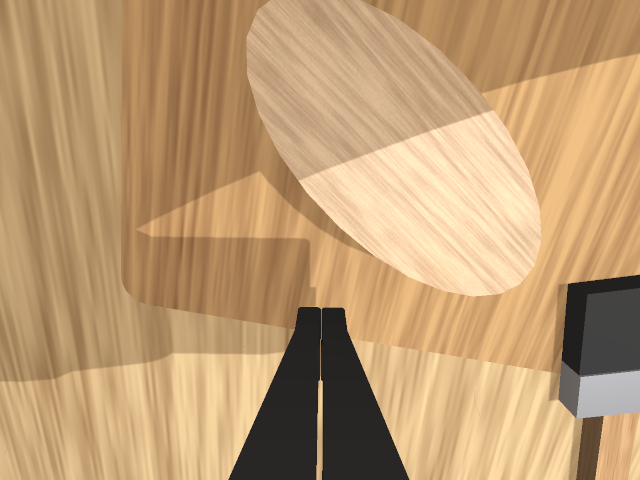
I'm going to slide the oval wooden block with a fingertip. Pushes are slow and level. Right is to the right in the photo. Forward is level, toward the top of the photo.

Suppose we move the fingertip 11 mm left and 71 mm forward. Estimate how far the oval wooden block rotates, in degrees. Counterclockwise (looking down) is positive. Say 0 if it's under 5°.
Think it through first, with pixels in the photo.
The push goes from (321, 323) to (288, 131).
In the photo, it goes mostly up.
The center of mass is at (391, 160). Projected to the push's height, it's at (400, 161).
The push's line passes left of the center of mass.
Pushing up, left of the center of mass, turns it clockwise.
Answer: -17

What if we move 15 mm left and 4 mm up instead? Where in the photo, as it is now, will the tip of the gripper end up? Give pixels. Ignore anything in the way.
(283, 328)

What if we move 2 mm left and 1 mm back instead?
(315, 326)

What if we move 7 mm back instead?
(321, 338)

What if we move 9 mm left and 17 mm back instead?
(298, 360)

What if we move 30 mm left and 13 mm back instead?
(246, 351)
